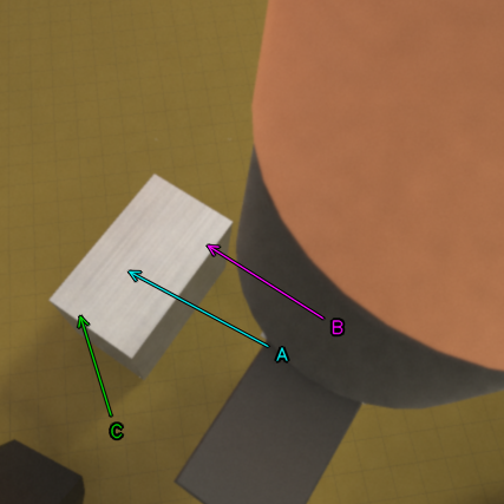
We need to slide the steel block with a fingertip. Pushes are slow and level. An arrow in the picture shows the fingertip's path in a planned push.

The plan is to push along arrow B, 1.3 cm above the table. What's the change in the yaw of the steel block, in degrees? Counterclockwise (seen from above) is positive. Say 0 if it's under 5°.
21

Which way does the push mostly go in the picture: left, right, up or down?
left
